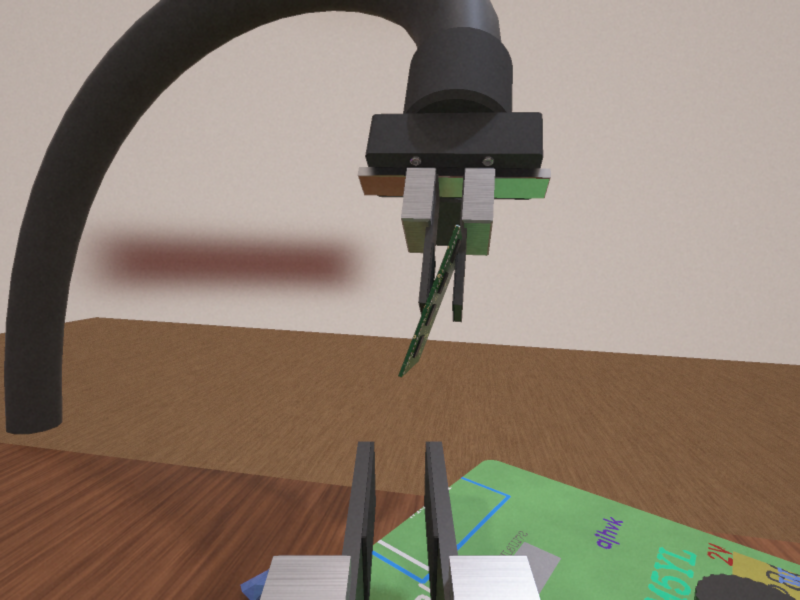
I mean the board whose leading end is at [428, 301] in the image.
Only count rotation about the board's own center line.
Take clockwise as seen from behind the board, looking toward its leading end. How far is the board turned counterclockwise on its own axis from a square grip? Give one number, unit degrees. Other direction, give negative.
18
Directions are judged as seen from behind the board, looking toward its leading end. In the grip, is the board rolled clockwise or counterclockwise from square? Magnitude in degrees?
counterclockwise, 18°
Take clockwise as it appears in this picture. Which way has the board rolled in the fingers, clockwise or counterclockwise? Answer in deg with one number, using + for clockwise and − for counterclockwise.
18
